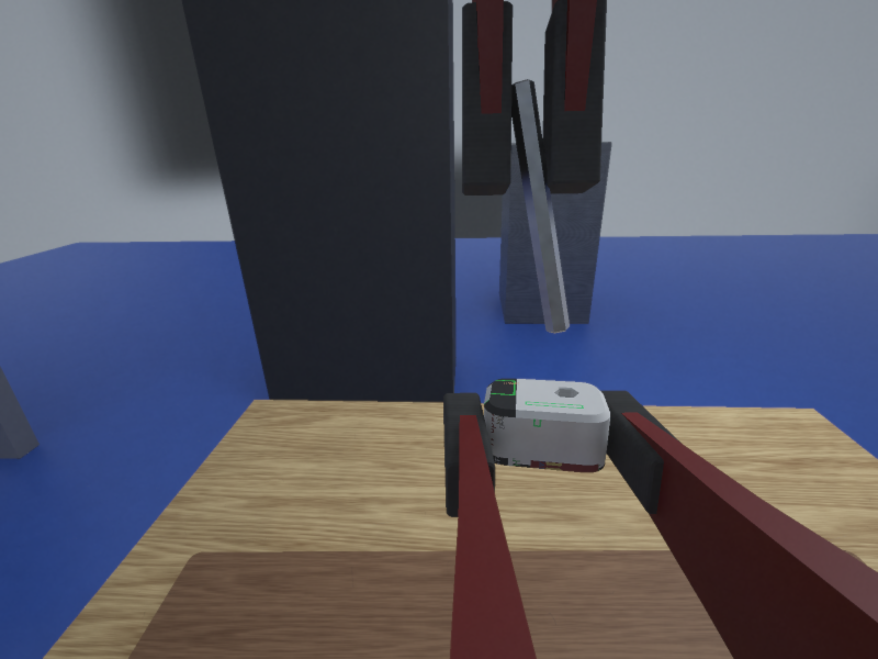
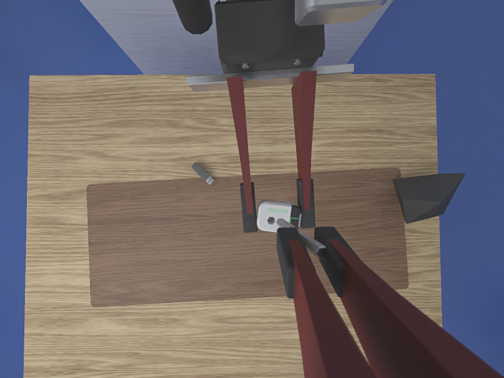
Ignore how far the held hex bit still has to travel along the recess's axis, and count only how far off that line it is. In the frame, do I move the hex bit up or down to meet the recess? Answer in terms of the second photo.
down
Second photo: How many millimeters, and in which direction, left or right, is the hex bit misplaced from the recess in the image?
3.9 mm, right
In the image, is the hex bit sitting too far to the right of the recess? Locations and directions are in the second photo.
Yes
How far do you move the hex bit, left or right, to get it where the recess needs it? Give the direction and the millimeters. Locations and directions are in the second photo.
3.9 mm left
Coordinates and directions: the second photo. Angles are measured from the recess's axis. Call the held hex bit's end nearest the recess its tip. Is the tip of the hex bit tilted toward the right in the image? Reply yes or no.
no
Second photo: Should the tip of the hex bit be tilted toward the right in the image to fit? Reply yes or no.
yes
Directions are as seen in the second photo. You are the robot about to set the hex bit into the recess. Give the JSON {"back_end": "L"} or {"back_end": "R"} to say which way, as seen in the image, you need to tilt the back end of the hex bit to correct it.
{"back_end": "L"}
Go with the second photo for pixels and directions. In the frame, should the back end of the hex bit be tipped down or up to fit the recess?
up
